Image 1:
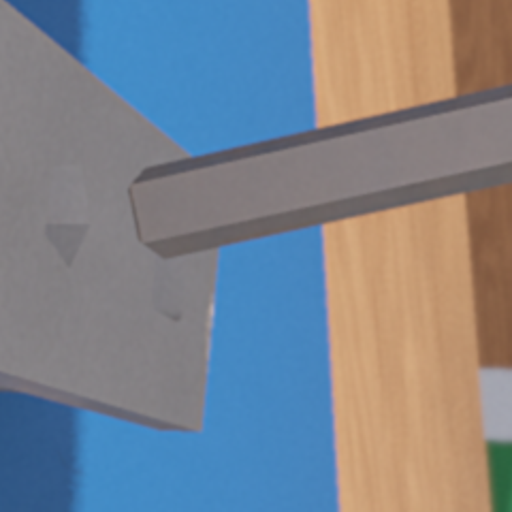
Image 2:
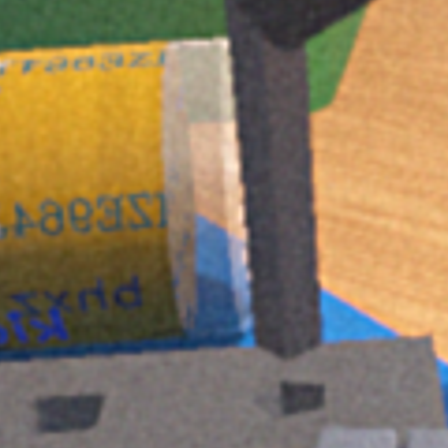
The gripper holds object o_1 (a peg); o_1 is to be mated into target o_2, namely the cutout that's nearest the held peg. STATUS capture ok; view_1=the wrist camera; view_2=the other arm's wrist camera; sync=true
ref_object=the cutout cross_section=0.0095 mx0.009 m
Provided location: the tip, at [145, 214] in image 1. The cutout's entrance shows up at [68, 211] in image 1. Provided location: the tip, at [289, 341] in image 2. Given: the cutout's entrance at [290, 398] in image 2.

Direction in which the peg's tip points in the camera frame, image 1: [-0.97, 0.21, 0.13]
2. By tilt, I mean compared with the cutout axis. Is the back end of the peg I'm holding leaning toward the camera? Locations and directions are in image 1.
No.
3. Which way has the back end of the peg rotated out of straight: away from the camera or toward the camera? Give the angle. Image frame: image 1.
Away from the camera, 2°
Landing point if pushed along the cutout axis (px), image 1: [66, 213]
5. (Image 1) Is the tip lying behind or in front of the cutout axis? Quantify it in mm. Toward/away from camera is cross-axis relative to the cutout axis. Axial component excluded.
0.4 mm in front
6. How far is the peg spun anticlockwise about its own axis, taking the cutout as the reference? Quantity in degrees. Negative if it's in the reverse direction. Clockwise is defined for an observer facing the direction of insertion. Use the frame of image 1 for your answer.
+14
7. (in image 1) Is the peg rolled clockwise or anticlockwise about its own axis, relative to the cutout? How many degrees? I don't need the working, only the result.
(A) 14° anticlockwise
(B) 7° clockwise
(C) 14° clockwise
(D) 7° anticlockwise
A
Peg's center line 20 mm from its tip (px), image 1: [370, 164]
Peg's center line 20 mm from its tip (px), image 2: [279, 195]
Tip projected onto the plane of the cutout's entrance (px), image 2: [294, 397]
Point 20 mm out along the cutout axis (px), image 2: [278, 238]
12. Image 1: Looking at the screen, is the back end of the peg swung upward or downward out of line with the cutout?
upward
